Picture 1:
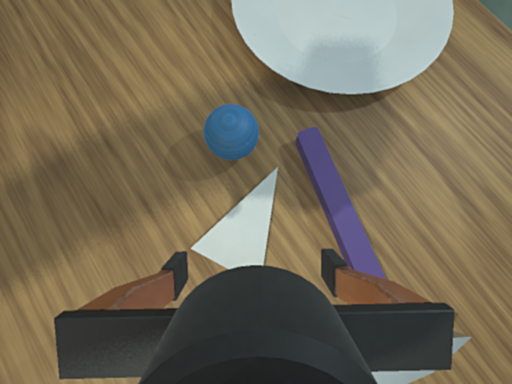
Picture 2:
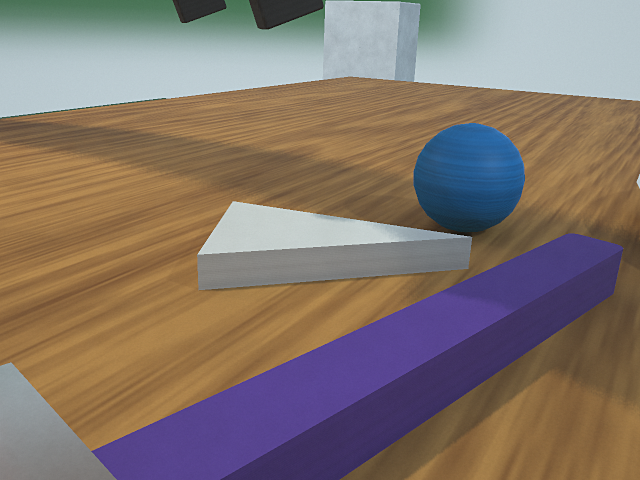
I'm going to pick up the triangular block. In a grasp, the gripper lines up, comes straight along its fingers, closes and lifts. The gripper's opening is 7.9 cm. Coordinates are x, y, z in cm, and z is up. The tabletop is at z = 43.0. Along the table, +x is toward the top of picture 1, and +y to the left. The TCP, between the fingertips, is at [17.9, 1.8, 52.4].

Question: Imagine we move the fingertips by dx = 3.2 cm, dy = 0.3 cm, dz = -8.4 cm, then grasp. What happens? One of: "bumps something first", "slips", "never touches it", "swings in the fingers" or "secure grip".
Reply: bumps something first

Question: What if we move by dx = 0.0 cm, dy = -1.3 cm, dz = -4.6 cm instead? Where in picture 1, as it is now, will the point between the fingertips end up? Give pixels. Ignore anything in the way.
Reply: [271, 264]

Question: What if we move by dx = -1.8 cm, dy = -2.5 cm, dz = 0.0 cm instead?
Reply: [297, 295]

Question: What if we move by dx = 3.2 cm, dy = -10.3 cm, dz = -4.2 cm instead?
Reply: [388, 220]

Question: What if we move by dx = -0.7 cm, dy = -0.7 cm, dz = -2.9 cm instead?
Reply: [265, 274]
